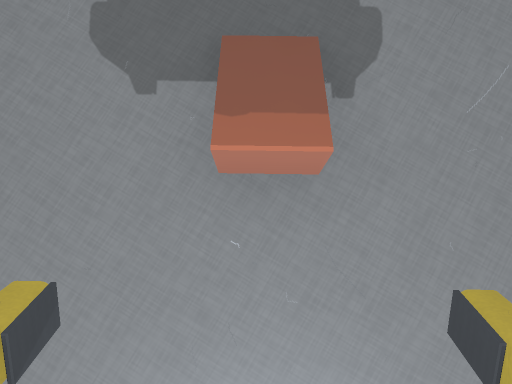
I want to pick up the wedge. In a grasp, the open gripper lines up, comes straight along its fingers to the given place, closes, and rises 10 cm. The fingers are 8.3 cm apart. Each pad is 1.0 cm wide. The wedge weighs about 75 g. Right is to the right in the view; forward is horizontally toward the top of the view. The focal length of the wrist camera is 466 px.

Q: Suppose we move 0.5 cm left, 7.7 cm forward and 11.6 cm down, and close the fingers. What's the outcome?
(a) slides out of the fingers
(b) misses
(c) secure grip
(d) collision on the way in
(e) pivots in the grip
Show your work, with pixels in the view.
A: Open fingertips: (159, 125) and (330, 128)
Their height above the table: 0.6 cm
Way in: clear.
The fingers overlap it by 4.3 cm from their tips.
Width at the pads: 4.9 cm
Once gripped, the pads press on it head-on.
Weight: about 75 g
Center of mass: (270, 114)
The pads can hold that.
Answer: c
